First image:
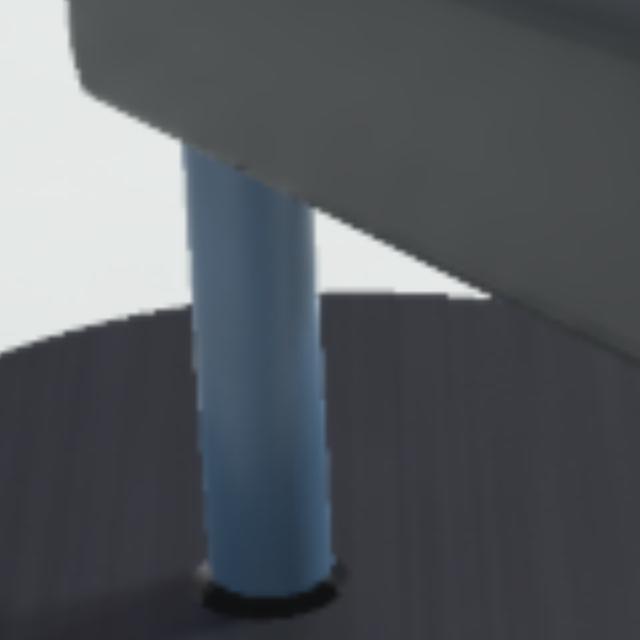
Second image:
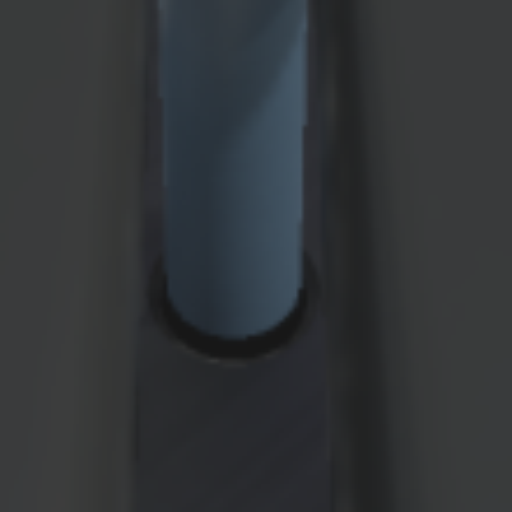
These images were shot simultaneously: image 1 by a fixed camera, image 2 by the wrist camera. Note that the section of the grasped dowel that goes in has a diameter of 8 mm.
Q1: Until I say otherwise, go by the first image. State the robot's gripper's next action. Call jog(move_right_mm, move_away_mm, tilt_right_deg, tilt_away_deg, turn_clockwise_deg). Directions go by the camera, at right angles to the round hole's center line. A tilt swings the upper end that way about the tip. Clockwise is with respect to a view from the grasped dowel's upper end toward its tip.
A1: jog(-0.1, 0.2, 0, 0, 0)
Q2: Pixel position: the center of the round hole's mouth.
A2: (270, 581)
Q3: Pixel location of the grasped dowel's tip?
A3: (271, 572)
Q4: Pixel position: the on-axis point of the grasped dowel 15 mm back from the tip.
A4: (259, 366)
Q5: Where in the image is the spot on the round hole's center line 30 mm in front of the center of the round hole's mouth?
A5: (245, 158)
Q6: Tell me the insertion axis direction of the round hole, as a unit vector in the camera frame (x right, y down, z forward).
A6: [0.01, 0.90, 0.44]
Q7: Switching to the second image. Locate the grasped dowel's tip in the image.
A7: (233, 285)
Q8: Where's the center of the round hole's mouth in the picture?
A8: (234, 290)
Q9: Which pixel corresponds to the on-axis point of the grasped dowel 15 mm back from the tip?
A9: (233, 125)
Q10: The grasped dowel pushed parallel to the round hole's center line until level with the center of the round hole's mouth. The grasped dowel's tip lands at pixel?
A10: (233, 293)
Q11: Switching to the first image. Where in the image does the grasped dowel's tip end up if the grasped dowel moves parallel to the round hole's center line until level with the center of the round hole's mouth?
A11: (271, 582)
